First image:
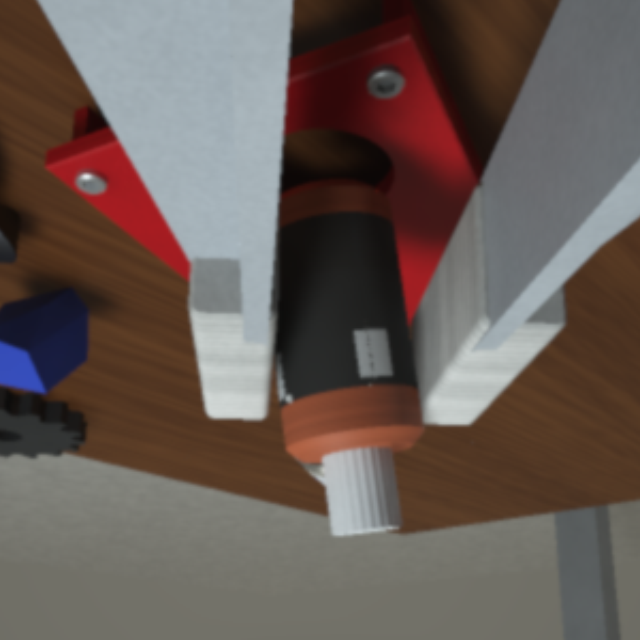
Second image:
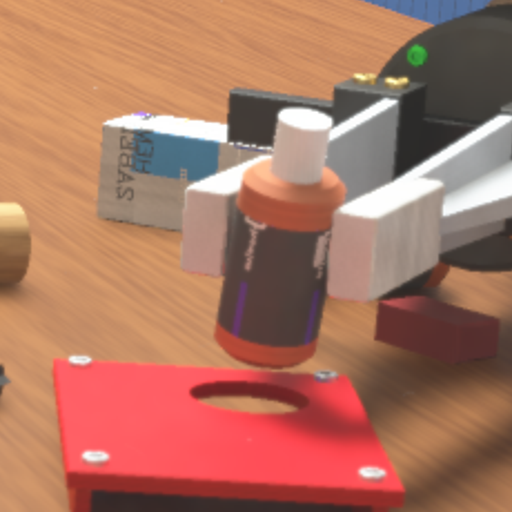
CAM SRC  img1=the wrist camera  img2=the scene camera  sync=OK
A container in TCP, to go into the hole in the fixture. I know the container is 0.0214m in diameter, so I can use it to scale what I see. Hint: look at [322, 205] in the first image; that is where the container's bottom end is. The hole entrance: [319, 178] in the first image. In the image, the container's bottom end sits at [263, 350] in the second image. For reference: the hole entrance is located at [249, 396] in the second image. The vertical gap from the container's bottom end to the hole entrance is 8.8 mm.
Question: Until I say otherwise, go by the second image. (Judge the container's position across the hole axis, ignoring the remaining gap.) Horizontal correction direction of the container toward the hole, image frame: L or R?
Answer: L
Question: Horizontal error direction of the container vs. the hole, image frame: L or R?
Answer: R
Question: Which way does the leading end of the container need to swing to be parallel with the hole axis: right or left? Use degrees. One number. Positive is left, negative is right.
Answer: -5
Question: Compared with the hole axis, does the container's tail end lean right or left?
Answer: right
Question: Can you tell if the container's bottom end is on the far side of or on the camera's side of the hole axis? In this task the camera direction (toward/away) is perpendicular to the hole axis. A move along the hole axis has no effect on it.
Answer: far side
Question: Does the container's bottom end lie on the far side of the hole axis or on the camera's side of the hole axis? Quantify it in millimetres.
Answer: far side, 5 mm
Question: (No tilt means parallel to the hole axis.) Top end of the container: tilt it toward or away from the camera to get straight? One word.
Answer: away
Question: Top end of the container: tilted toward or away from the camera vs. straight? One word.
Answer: toward
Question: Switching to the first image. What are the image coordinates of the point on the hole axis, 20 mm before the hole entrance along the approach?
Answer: [319, 286]
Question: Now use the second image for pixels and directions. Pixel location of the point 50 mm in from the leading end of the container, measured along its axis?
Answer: [303, 128]
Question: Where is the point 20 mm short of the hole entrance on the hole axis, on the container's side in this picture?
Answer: [257, 303]
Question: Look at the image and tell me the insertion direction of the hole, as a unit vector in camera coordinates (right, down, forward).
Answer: [-0.05, 0.96, 0.27]
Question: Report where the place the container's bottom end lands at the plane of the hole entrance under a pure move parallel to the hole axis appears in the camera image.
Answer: [259, 391]
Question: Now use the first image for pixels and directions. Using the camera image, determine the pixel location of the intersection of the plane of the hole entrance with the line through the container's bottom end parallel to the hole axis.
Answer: [322, 158]
